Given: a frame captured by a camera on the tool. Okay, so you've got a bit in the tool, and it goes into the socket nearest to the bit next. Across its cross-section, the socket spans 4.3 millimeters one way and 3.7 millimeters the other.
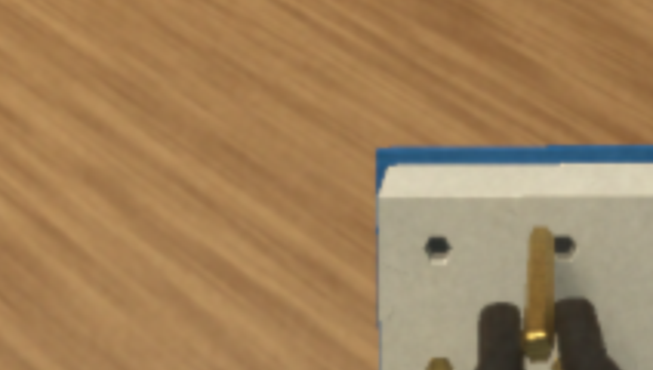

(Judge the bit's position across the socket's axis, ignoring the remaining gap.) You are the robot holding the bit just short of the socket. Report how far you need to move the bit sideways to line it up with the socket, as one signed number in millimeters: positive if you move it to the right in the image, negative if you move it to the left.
+2.9 mm
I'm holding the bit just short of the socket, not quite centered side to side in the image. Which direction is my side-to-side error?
Leftward.
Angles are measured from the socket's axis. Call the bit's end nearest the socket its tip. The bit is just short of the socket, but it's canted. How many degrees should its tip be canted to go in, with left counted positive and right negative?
+3°
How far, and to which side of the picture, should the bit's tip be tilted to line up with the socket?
3° to the left
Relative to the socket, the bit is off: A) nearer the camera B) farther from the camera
A
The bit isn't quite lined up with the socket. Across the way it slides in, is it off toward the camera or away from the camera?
toward
